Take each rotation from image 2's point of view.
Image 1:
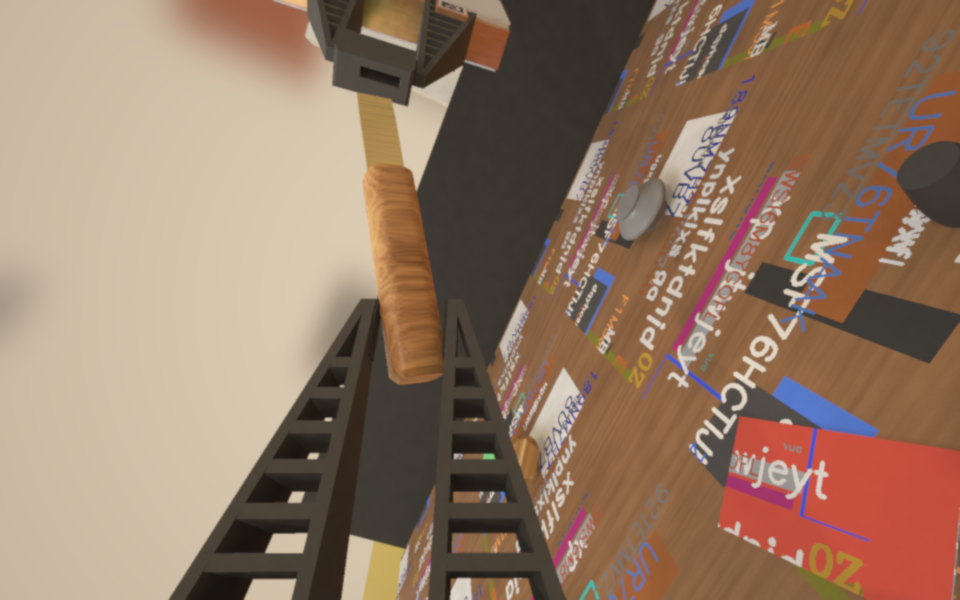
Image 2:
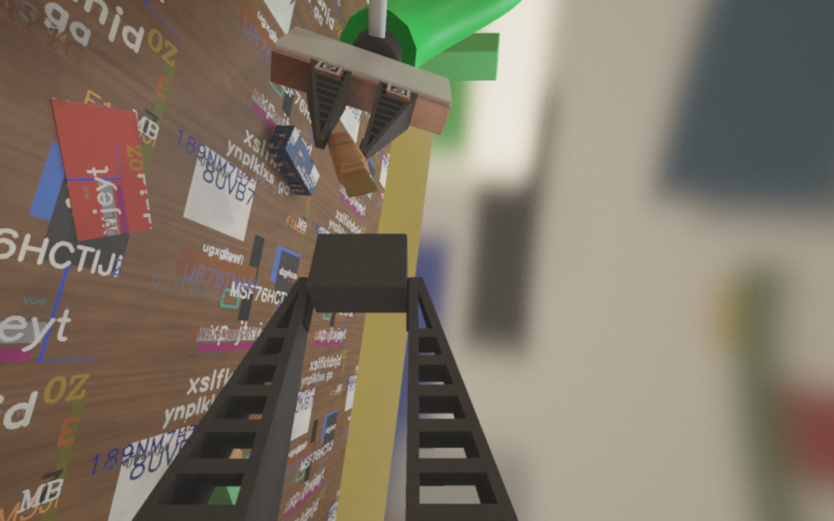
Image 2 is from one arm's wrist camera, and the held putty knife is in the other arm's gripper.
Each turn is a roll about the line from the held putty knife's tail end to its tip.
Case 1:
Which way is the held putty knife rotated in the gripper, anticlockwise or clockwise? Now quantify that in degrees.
anticlockwise, 25°

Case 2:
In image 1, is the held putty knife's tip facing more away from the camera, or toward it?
away
